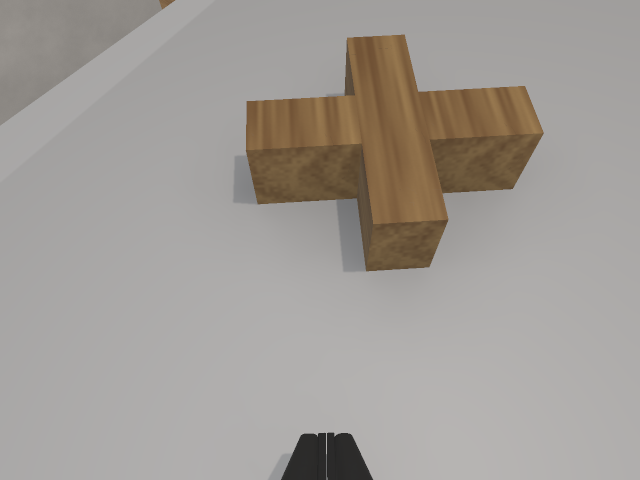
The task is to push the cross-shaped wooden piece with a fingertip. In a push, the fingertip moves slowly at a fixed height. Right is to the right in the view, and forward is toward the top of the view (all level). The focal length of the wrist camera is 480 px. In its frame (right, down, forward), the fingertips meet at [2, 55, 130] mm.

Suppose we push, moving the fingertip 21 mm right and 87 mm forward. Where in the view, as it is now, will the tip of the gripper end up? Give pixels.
[383, 184]

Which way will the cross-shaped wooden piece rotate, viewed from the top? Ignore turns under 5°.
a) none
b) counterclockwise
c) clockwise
a

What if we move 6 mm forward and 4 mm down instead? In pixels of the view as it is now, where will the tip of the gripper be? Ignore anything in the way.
[326, 421]

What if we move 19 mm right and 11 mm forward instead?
[392, 399]

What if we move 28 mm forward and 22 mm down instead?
[326, 362]

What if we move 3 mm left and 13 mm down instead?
[317, 449]
